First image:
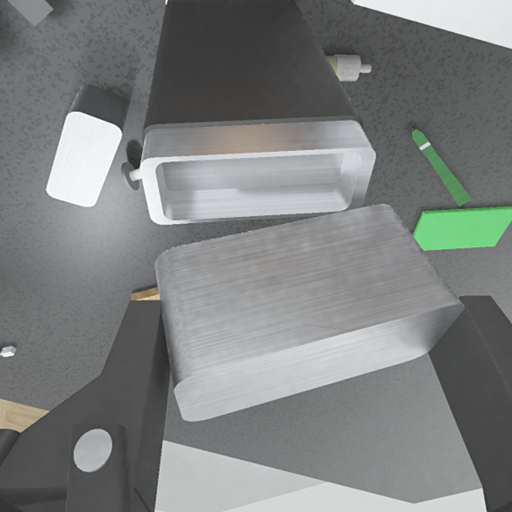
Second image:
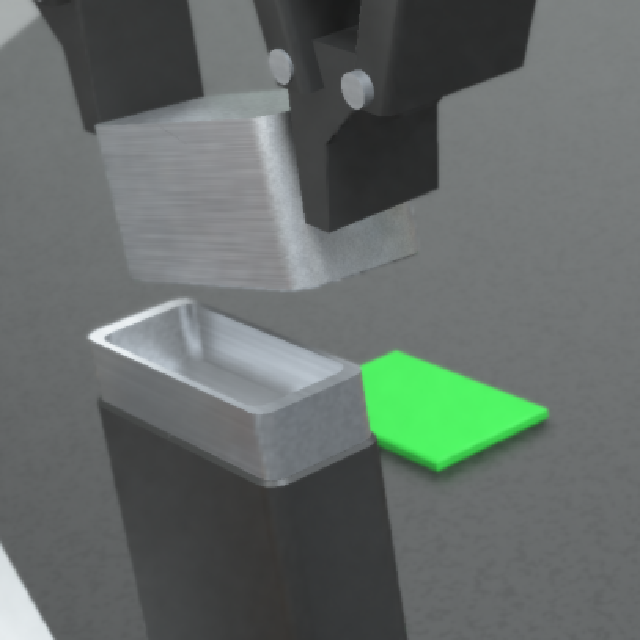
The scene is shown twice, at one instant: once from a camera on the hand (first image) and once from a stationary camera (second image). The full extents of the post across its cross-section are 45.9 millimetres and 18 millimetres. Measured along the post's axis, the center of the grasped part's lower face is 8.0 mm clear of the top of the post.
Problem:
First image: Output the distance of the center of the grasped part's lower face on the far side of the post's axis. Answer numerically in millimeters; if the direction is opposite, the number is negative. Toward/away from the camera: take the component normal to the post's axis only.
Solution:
+13.2
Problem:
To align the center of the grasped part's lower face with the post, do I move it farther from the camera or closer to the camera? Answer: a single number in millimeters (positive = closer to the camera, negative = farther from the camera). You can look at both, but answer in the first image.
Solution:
+13.2
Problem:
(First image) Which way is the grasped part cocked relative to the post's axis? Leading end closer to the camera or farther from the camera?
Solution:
Closer
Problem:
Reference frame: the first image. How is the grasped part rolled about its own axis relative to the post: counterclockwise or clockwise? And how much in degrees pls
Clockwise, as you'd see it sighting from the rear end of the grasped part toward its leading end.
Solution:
0°
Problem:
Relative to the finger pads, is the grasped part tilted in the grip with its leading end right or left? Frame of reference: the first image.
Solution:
Left
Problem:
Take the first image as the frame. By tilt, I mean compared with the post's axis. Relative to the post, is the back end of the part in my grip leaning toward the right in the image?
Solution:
Yes
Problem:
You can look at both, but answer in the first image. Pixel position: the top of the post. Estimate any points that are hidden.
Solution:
(258, 188)
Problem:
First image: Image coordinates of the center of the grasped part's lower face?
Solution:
(277, 257)
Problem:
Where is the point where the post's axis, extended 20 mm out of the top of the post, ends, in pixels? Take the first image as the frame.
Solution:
(271, 266)
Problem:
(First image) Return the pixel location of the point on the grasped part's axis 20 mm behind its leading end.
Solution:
(314, 346)
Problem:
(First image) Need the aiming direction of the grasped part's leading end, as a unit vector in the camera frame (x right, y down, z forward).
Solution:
[-0.26, -0.70, 0.67]
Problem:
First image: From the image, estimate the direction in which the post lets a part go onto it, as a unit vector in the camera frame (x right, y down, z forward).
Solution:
[-0.07, -0.68, 0.73]
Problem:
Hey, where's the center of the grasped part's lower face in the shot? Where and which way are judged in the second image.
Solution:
(270, 265)
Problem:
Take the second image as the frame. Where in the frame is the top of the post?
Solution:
(219, 352)
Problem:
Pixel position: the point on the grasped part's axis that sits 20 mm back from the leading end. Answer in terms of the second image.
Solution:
(240, 130)
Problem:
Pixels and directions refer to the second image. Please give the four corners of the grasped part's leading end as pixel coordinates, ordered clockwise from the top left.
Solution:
(119, 280), (242, 243), (434, 249), (303, 292)
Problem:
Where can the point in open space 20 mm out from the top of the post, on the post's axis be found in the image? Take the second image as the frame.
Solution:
(195, 219)
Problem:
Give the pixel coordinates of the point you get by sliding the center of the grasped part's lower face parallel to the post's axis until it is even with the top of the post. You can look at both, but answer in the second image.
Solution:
(278, 316)
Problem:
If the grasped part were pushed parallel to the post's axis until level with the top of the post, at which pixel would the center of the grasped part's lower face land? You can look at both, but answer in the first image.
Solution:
(272, 230)
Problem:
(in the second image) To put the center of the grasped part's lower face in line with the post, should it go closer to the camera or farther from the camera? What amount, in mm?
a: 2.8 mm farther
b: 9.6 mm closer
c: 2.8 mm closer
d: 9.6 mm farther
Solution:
b
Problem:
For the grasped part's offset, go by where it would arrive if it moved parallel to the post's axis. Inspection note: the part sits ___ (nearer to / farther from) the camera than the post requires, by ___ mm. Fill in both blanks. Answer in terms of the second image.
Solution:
Farther from, 9.6 mm
